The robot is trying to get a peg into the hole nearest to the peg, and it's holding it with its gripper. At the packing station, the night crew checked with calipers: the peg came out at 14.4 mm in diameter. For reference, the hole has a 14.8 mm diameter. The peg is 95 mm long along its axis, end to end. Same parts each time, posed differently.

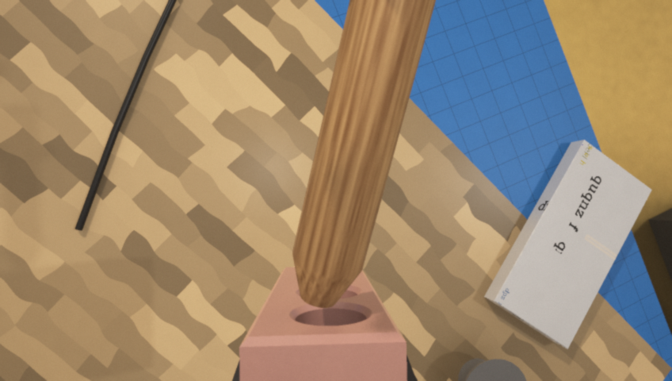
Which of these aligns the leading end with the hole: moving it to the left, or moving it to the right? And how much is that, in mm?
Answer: 2.6 mm right
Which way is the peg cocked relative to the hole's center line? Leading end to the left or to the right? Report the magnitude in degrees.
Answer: 14° left
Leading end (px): (318, 297)
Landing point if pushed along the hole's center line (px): (318, 314)
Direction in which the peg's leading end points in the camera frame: [-0.23, 0.95, 0.21]

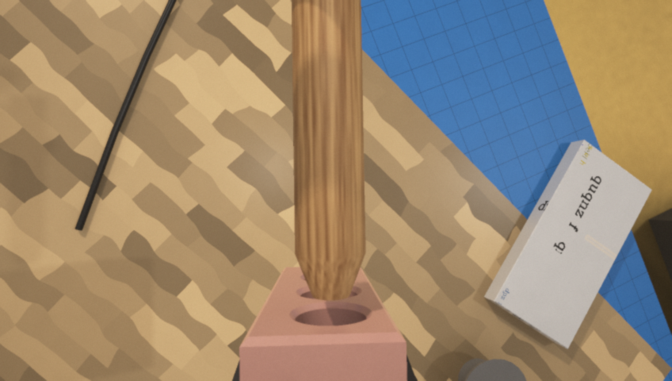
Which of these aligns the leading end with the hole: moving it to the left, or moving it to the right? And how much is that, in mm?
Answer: 0.1 mm left
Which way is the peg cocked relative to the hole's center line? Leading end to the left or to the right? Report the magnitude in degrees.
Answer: 0°
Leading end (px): (331, 295)
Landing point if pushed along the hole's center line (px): (331, 315)
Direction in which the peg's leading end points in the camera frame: [0.02, 1.00, -0.03]
